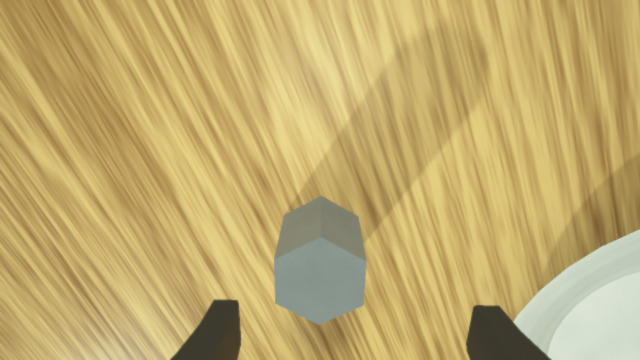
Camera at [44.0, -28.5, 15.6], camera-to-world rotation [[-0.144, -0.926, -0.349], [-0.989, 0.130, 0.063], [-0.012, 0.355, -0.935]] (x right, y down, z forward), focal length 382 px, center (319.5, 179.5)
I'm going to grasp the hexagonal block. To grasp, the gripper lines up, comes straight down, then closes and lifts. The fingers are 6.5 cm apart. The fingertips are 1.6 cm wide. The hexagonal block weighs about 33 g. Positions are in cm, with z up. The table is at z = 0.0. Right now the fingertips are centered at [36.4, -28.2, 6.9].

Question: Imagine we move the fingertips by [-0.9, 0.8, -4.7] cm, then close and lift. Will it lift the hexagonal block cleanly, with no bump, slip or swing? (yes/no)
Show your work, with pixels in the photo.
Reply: Open fingertips: [249, 258] and [408, 262]
Their height above the table: 2.2 cm
Way in: clear.
The fingers overlap it by 1.5 cm from their tips.
Width at the pads: 3.3 cm
Once gripped, the pads press on it head-on.
Weight: about 33 g
Center of mass: [320, 256], 0.0 cm horizontally from the middle of where it's gripped
The pads can hold that.
Answer: yes

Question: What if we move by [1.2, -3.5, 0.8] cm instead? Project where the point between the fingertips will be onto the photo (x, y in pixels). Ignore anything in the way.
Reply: [491, 291]
